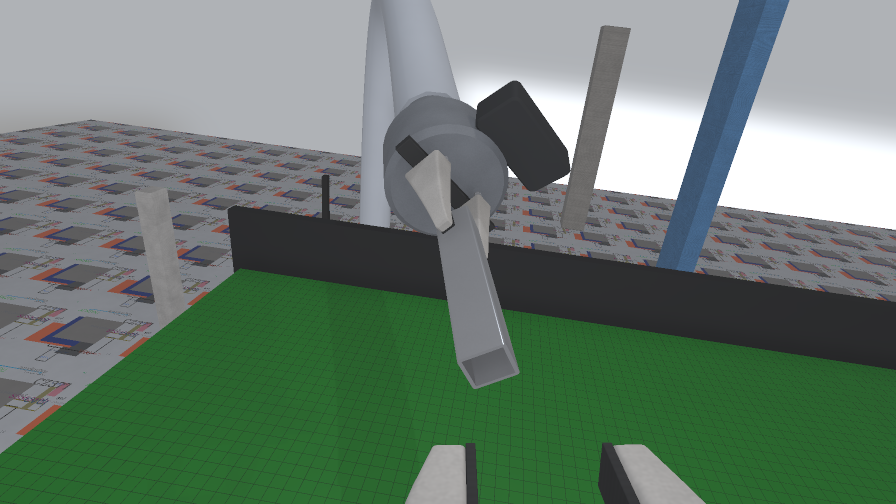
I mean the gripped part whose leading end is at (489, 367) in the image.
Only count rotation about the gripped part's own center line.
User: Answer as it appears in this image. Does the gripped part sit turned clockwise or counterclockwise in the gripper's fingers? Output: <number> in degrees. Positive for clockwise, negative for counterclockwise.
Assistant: 18
